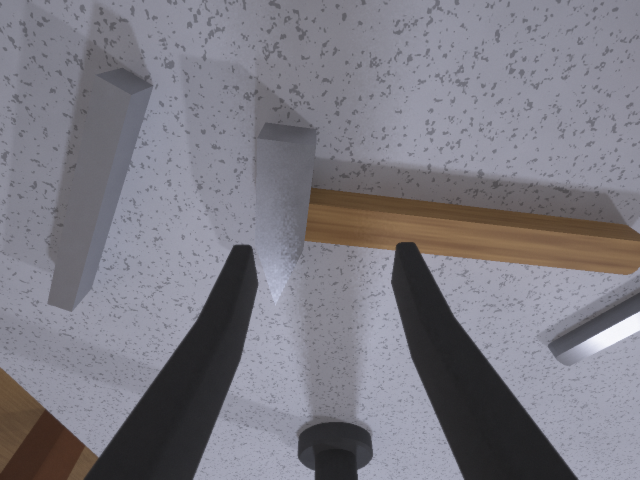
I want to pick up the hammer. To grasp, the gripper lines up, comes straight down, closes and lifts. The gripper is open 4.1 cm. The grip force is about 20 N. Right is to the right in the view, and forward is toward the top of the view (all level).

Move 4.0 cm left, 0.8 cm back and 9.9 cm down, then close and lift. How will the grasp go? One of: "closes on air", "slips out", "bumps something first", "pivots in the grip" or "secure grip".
bumps something first
